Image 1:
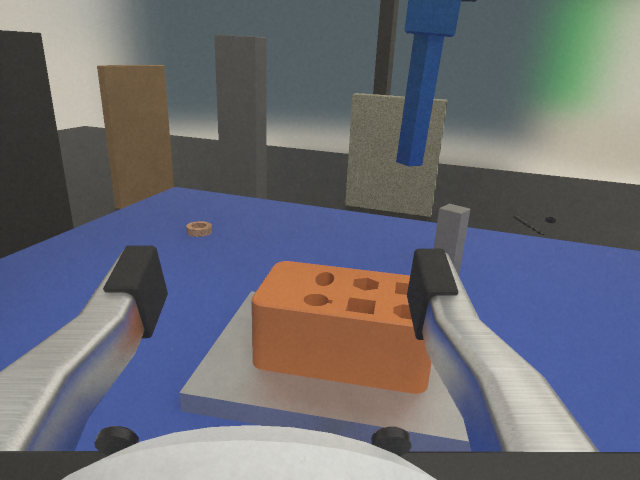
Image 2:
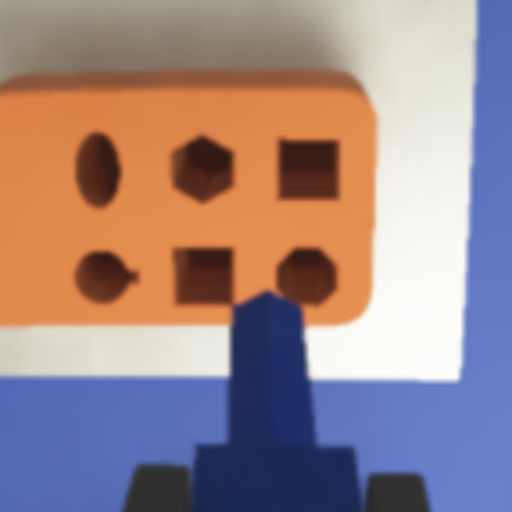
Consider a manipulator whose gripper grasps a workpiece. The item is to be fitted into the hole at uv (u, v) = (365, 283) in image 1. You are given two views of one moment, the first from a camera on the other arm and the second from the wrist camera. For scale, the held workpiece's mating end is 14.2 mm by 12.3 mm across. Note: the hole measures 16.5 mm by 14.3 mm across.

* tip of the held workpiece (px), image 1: (409, 161)
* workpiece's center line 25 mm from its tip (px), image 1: (417, 108)
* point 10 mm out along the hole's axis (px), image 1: (367, 268)
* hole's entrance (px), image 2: (202, 169)
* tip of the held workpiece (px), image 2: (266, 326)
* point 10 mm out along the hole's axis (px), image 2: (198, 177)
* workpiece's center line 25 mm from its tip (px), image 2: (268, 395)
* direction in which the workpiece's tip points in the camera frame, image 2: [-0.04, -0.53, 0.85]
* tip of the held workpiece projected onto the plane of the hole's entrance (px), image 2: (274, 229)
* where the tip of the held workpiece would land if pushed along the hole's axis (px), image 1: (393, 299)
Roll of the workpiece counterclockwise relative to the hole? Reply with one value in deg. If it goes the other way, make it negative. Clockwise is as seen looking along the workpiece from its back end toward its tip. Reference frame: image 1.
-2
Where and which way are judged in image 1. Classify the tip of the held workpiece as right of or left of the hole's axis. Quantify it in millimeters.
16.0 mm right
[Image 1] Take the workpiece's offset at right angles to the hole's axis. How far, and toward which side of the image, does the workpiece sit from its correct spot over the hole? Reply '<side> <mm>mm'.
right 16.0mm
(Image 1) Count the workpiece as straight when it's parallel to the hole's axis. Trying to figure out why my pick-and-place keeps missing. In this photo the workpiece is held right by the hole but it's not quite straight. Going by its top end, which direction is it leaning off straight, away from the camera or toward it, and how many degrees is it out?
Toward the camera, 7°
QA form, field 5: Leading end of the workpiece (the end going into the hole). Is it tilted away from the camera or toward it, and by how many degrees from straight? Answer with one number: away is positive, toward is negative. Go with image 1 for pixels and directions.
7°
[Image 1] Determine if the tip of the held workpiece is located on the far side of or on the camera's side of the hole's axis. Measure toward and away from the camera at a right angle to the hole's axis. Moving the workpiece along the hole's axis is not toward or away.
camera's side
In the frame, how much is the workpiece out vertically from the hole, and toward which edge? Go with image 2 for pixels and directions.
14.1 mm, toward the bottom edge
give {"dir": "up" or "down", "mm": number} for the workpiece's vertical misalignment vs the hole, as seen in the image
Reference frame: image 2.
{"dir": "down", "mm": 14.1}
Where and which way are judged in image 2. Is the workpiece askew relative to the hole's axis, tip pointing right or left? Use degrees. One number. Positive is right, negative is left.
-2
